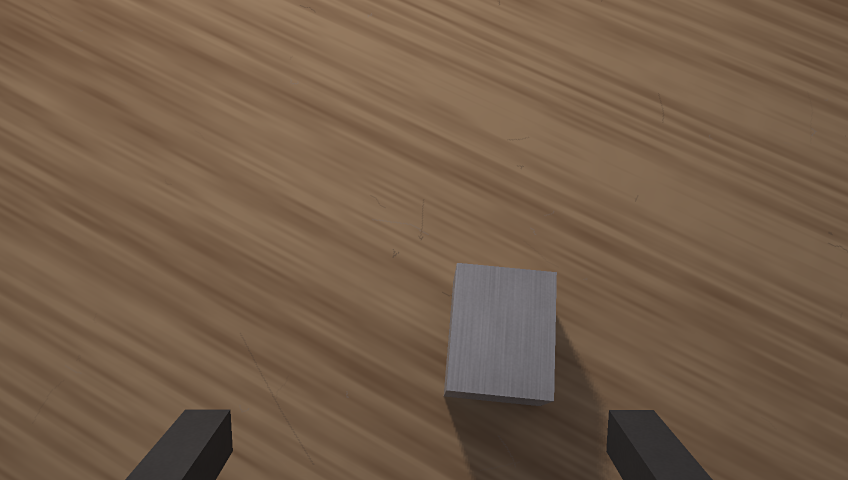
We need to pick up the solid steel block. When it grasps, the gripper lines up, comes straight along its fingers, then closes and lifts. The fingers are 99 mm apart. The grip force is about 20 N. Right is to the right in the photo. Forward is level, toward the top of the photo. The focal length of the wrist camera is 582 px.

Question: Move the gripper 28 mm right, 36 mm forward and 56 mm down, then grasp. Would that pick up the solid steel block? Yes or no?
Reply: Yes
